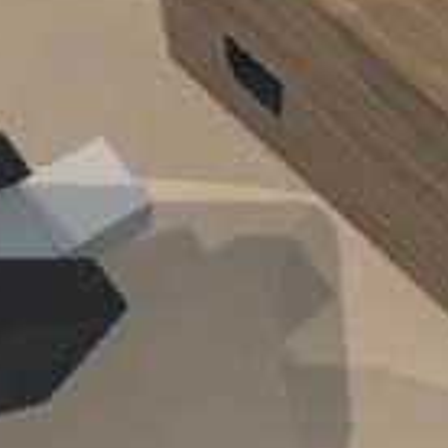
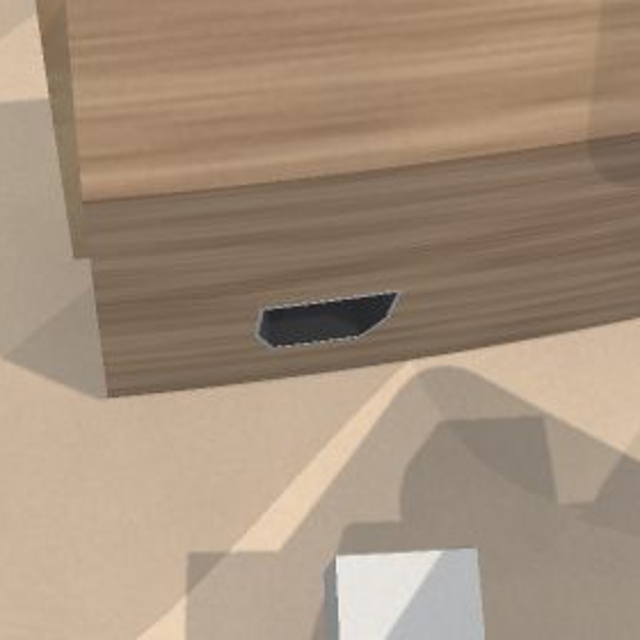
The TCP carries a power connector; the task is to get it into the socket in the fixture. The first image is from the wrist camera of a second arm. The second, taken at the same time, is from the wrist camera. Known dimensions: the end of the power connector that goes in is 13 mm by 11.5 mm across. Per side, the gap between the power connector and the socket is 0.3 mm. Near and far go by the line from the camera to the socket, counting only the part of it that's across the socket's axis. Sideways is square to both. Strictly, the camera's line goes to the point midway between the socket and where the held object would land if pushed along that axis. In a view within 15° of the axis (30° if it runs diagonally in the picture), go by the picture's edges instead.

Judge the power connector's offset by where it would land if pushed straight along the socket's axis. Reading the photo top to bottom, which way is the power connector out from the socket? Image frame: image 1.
Toward the bottom

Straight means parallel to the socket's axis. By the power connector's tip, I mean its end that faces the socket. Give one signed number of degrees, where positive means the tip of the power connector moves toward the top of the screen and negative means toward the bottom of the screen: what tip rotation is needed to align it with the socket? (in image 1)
7

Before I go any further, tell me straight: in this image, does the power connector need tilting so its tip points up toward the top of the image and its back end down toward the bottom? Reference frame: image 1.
Yes

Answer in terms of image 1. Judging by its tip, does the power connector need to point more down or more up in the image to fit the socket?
up

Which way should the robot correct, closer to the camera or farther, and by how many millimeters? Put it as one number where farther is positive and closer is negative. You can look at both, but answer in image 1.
+2.2 mm

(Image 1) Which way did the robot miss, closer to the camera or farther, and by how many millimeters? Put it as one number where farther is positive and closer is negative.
-2.2 mm
